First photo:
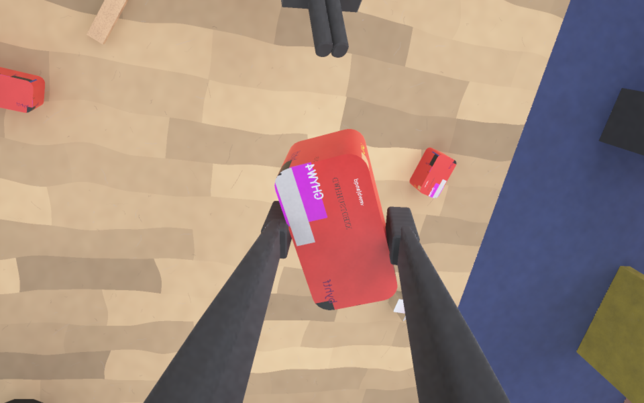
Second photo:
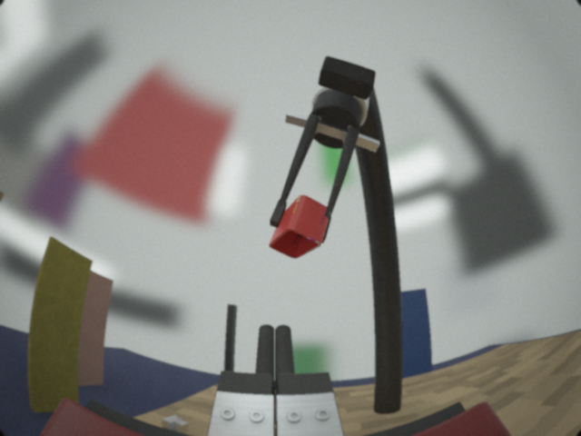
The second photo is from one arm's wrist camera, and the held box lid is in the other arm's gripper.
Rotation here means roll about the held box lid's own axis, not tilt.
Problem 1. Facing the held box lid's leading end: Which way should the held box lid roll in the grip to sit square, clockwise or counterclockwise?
counterclockwise

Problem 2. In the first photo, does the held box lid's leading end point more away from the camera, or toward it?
away
